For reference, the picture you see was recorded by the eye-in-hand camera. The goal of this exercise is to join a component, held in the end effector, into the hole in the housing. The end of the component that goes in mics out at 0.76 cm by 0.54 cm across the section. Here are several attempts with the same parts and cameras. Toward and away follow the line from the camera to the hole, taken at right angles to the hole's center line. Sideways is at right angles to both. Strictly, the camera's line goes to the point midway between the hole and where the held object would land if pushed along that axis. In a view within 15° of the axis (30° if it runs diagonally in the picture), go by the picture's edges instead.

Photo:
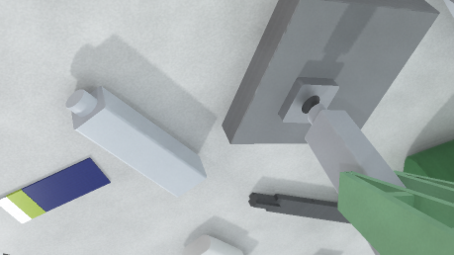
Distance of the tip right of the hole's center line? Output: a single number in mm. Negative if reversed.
0.0
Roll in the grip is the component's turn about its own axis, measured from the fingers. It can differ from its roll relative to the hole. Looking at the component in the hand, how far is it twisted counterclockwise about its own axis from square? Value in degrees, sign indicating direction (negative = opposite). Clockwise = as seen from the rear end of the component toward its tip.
0
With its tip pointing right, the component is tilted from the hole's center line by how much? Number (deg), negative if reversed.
0
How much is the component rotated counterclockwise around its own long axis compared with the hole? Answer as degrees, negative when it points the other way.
0
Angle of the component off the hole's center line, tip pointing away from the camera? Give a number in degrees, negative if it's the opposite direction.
0
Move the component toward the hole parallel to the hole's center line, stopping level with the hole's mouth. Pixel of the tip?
(310, 104)
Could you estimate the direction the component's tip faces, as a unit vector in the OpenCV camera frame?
[-0.22, -0.58, 0.79]

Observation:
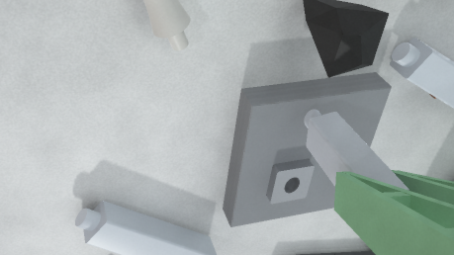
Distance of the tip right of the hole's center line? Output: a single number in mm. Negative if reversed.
18.2
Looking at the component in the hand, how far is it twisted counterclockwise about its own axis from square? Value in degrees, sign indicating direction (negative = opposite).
19
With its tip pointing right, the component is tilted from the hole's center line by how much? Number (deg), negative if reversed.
-1
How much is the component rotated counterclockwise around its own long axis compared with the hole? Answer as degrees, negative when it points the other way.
7
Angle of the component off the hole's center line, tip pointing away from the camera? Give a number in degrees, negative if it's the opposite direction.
-2
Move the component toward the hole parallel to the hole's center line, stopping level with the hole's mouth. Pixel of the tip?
(309, 114)
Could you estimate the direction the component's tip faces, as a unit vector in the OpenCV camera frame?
[-0.26, -0.50, 0.82]

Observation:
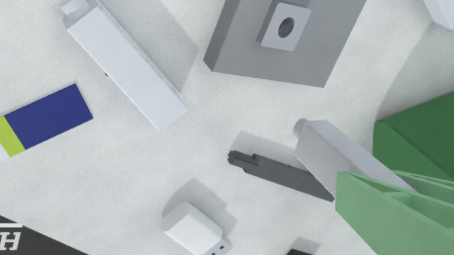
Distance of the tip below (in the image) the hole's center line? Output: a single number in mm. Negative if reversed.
21.1
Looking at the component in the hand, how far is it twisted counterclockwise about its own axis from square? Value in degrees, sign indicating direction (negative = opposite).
0
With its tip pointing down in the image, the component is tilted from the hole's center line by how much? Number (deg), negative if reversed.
4
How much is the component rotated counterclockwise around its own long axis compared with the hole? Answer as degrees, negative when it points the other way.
6
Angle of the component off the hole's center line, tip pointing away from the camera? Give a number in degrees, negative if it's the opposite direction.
-1
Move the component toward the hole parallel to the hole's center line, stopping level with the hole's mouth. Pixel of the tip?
(263, 87)
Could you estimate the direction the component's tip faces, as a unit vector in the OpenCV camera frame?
[-0.34, -0.38, 0.86]

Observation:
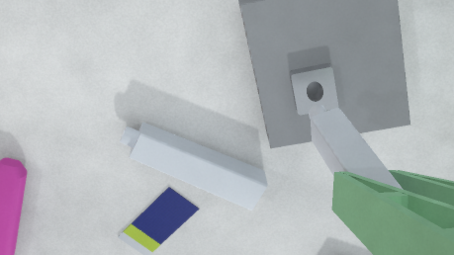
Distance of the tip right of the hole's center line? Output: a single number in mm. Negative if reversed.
-2.6
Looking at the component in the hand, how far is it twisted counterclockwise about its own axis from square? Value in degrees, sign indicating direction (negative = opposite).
29
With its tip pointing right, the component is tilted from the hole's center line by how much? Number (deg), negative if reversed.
-7
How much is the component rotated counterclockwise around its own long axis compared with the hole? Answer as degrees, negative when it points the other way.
1
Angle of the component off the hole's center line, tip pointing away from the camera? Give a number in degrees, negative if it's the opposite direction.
-23
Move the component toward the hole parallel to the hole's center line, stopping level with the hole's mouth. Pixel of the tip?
(303, 85)
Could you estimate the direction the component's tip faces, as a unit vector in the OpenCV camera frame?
[-0.22, -0.58, 0.79]

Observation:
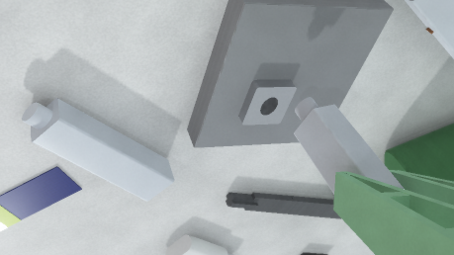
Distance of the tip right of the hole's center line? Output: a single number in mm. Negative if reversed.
9.3
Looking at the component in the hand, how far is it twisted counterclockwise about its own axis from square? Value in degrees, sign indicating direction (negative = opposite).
-1
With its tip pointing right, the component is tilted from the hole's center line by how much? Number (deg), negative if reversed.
-3
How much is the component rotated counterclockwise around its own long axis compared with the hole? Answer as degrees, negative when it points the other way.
-4
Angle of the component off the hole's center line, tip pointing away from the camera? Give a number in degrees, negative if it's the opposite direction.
-14
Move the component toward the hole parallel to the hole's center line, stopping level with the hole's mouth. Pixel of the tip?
(292, 88)
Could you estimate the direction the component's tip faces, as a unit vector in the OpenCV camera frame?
[-0.38, -0.68, 0.62]

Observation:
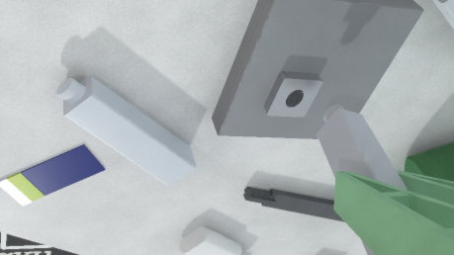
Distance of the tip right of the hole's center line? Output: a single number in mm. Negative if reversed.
8.1
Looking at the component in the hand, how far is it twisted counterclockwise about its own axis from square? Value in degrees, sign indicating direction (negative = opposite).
-7
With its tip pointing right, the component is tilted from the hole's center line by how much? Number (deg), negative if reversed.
5
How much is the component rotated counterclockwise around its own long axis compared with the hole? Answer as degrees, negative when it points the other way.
-9
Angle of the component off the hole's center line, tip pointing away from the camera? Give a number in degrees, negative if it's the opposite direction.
4
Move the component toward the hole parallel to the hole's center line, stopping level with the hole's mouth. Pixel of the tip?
(321, 95)
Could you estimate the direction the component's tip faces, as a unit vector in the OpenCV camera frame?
[-0.05, -0.56, 0.83]

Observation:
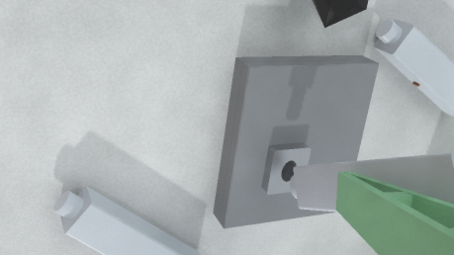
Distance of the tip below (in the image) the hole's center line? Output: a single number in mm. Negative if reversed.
2.0
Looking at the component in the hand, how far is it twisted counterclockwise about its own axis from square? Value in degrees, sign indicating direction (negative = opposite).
1
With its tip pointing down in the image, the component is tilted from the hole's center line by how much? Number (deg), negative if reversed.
27
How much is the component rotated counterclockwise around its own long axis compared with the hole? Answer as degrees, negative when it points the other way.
-4
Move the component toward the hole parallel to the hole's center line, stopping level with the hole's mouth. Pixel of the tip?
(285, 175)
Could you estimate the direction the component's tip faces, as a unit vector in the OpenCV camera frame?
[-0.37, 0.30, 0.88]

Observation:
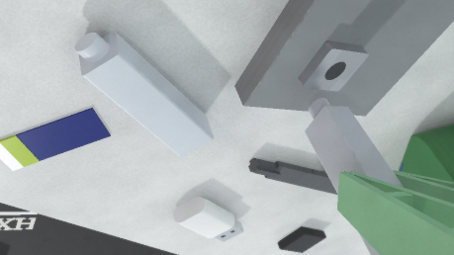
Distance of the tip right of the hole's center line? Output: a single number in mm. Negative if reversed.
-10.0
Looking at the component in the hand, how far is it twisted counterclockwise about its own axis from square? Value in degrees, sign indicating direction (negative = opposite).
-2
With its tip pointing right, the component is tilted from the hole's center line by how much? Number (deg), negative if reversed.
-1
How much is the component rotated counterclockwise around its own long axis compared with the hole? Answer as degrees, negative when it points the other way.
2
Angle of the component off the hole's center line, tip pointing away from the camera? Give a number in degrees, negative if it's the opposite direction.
-2
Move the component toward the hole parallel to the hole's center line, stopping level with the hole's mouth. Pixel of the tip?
(313, 99)
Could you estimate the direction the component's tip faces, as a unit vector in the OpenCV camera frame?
[-0.22, -0.66, 0.72]
